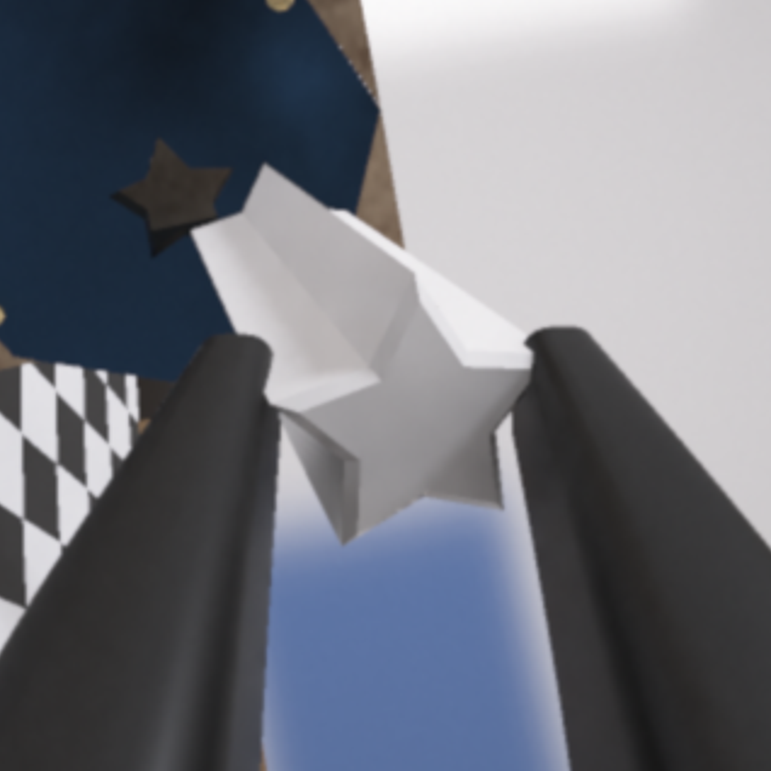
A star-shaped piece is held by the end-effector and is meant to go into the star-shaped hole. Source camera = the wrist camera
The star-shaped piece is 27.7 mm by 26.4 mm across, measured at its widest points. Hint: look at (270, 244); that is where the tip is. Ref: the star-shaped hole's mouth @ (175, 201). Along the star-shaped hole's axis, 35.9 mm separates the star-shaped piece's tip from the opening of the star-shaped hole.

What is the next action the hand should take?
Tilt the star-shaped piece's back end 8° to the left and 12° further from the camera, pivoting on its tip. Roll it 8° anticlockwise, as seen from its back end. Move the star-shaped piece 19.6 mm to the left and 8.3 mm further from the camera. Then push it straight in.
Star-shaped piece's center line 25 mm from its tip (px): (299, 279)
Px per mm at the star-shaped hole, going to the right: 4.5
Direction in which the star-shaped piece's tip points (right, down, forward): [-0.27, -0.26, 0.93]
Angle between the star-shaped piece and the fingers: 24°
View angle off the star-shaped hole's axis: 21°
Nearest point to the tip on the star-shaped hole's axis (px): (156, 272)
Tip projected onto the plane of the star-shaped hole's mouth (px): (269, 178)
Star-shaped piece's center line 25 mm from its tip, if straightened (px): (271, 310)
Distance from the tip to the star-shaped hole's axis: 21.3 mm
